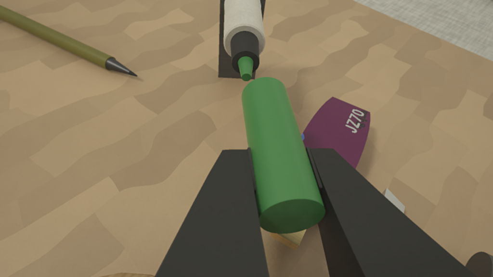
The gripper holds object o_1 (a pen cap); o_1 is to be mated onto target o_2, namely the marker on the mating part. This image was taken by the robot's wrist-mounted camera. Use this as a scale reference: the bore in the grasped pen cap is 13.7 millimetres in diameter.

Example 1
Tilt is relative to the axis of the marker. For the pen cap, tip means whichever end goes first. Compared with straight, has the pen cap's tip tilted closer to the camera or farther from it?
Farther from the camera.

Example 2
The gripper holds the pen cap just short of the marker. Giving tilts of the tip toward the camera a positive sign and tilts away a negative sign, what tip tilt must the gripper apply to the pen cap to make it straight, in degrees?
+4°

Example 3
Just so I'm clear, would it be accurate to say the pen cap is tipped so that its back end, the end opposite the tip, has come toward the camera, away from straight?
Yes

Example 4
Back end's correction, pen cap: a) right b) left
b

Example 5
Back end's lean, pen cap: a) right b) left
a

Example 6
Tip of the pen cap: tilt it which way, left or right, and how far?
4° to the right

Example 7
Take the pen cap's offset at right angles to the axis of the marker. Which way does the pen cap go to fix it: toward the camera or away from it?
Toward the camera, 4 mm.

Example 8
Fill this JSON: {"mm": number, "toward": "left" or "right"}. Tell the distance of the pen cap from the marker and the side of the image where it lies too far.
{"mm": 6, "toward": "right"}
